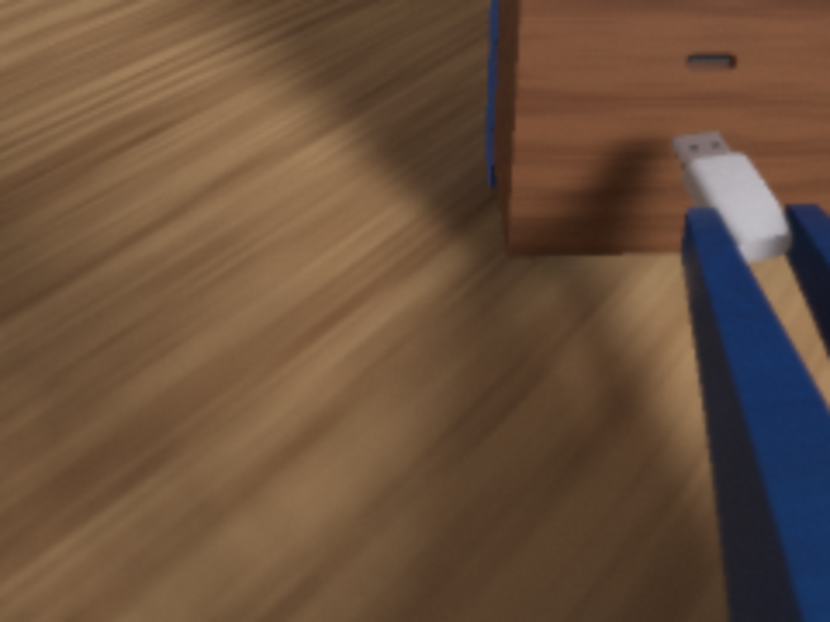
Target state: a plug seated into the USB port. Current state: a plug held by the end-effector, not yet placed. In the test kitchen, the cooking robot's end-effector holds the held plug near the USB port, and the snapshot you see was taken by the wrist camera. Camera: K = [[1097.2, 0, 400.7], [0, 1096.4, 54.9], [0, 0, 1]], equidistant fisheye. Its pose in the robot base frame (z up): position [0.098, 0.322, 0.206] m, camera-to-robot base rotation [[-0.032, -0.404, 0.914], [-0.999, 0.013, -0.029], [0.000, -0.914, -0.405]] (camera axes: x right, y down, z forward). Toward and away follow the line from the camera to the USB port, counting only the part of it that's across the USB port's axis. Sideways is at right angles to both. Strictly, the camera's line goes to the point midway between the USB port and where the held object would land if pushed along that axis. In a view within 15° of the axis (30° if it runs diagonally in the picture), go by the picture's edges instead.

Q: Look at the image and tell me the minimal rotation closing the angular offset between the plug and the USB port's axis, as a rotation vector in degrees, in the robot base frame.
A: [0, 9, -11]

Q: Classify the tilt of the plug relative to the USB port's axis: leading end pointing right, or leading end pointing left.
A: Left

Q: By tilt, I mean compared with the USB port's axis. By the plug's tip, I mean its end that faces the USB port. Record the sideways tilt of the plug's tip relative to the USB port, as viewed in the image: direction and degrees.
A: Left, 4°

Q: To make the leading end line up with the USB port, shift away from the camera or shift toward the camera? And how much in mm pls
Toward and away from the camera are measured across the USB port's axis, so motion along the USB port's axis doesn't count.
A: 4 mm toward

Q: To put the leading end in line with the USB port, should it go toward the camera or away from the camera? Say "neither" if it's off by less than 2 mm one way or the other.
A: Toward

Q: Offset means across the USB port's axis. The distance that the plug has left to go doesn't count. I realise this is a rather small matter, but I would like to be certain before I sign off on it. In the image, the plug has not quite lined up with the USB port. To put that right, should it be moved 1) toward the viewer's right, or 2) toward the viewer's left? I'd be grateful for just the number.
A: 1

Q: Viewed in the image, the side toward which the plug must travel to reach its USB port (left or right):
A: Right

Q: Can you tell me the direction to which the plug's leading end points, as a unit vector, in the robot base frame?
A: [0.97, 0.16, 0.16]

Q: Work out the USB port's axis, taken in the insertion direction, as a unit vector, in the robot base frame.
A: [1.00, -0.03, 0.00]

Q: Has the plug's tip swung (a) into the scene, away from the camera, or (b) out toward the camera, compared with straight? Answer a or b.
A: b

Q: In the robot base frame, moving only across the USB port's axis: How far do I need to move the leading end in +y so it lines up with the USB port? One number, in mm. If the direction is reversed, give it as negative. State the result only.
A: -5
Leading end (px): (694, 139)
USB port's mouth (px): (711, 62)
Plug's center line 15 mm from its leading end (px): (736, 204)
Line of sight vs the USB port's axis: 29 degrees
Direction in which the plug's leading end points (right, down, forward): [-0.19, -0.54, 0.82]
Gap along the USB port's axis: 11 mm
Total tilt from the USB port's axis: 15 degrees
